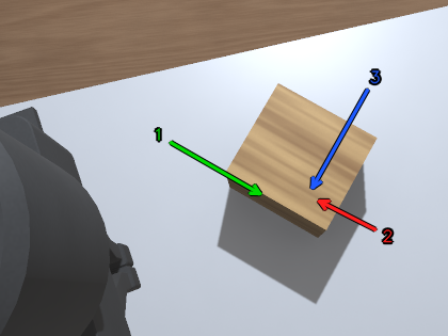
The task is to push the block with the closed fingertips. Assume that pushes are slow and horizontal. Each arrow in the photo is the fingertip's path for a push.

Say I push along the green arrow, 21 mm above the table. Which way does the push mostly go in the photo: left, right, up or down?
right

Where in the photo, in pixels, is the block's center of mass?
(299, 163)

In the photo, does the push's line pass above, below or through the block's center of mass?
Below it

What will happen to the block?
It slides, and turns counterclockwise by about 35° (seen from above).
